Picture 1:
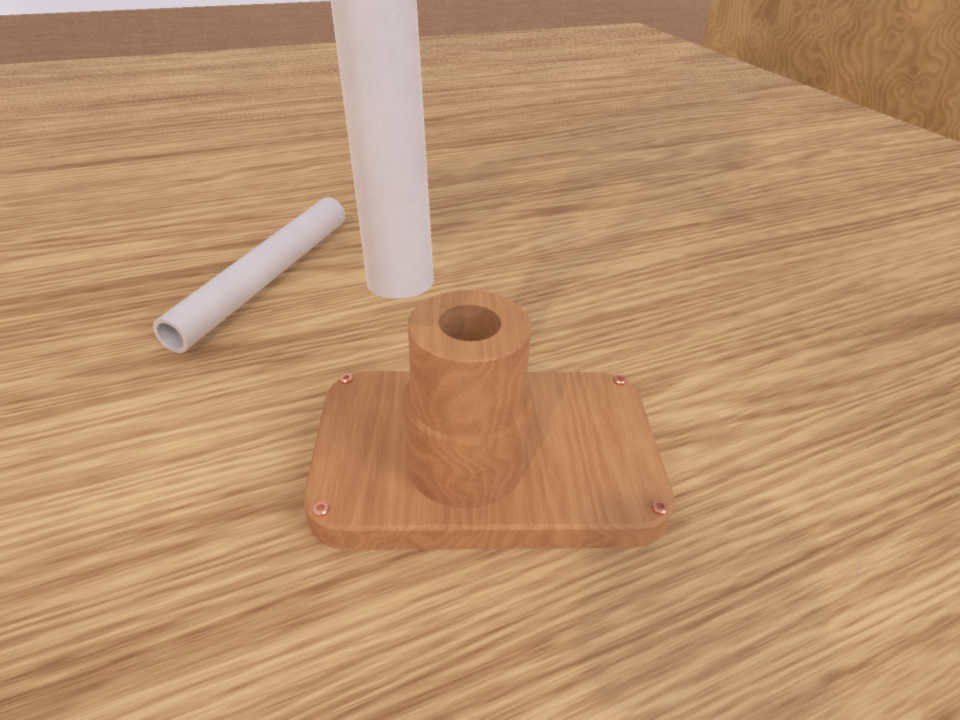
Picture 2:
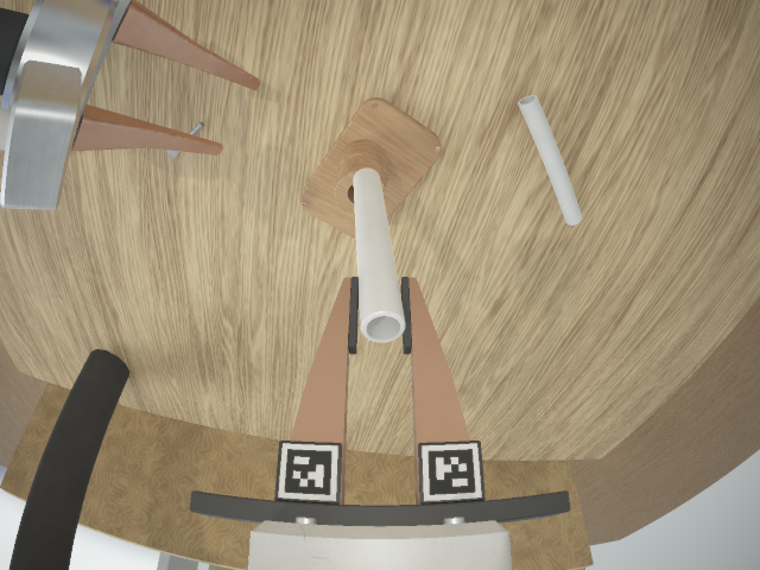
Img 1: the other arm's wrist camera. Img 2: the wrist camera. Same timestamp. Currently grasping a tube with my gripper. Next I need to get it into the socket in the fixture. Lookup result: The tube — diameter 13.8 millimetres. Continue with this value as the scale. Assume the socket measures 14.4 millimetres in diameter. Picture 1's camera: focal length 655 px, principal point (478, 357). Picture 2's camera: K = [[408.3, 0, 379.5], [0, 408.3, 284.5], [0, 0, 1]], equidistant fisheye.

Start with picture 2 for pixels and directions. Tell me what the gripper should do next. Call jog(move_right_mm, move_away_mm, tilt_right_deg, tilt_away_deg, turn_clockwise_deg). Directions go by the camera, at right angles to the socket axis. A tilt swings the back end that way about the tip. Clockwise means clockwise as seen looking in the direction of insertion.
jog(-2.9, 15.6, -4, 1, 0)

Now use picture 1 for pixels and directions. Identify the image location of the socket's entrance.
(469, 322)

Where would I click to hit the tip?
(400, 281)

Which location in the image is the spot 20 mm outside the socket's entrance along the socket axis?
(472, 244)

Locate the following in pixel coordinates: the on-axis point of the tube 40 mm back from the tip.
(381, 77)

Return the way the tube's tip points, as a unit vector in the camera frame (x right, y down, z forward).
[0.01, 0.82, 0.58]

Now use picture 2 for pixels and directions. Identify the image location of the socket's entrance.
(360, 194)

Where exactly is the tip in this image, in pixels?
(366, 180)

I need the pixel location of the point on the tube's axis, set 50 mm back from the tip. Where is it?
(372, 231)

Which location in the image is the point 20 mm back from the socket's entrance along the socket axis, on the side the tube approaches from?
(358, 211)

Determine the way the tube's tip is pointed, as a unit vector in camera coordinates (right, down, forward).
[-0.07, -0.64, 0.77]

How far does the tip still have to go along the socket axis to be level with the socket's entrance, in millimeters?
14 mm

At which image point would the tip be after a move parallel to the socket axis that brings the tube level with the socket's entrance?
(367, 169)

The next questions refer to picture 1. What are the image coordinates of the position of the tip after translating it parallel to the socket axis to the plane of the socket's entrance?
(403, 335)

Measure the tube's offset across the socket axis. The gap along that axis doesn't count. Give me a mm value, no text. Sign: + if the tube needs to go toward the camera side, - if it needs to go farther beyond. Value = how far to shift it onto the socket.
-5

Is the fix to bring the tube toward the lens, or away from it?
Away from the lens, 5 mm.

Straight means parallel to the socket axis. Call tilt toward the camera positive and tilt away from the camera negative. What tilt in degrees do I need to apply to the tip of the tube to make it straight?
-3.3°

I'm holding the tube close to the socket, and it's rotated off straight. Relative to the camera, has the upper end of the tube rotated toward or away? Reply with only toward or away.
away
